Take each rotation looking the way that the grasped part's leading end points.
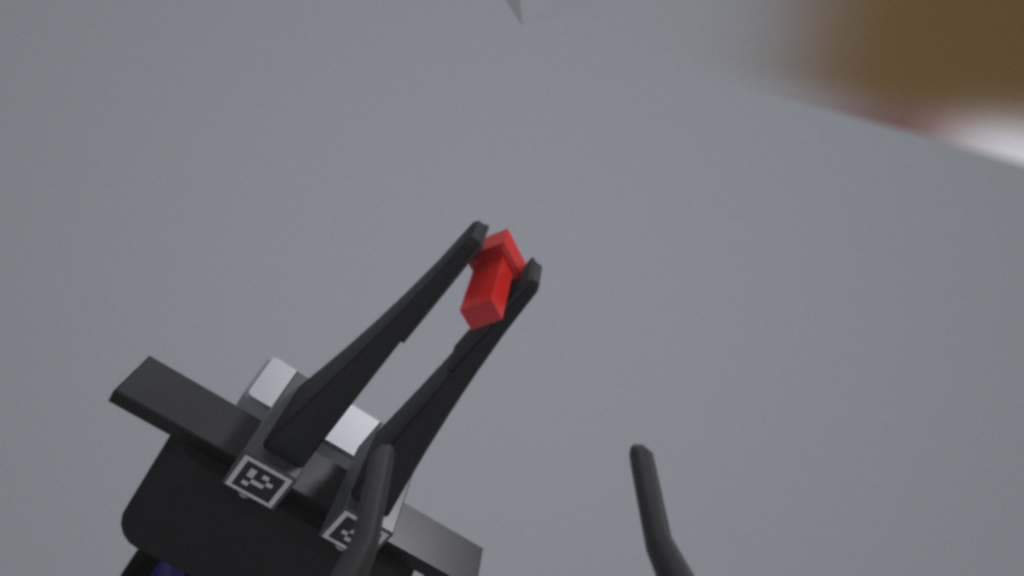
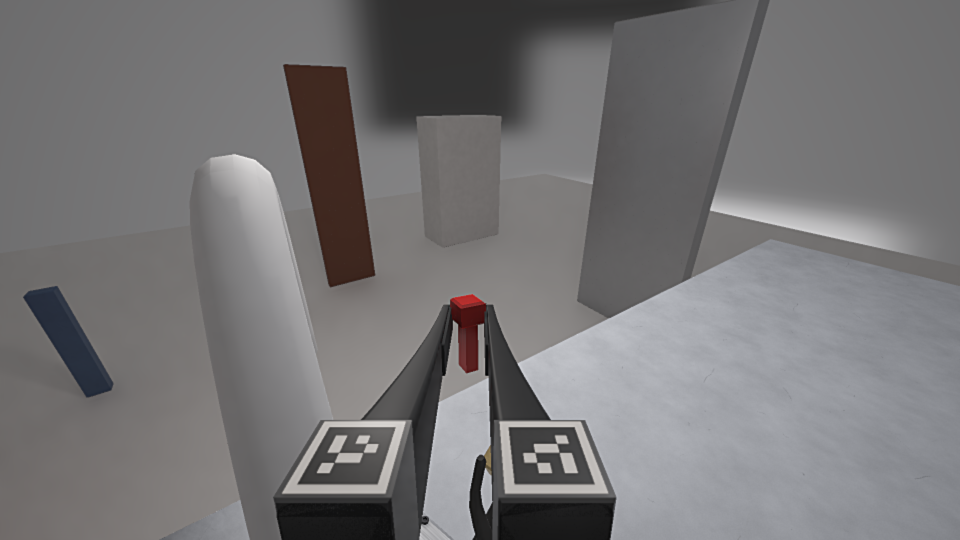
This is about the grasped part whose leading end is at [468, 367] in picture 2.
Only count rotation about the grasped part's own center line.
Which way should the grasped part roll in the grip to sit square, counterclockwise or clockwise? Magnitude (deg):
28° clockwise
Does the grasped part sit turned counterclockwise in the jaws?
Yes
